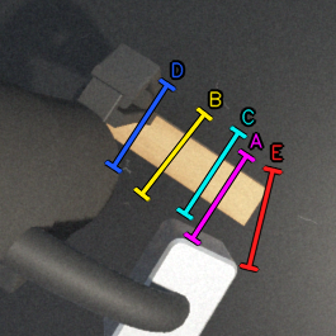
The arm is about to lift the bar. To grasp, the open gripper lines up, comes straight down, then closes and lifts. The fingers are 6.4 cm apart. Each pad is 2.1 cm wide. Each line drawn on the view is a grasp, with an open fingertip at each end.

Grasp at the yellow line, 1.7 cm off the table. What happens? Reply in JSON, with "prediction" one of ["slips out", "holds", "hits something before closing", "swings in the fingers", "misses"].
{"prediction": "misses"}
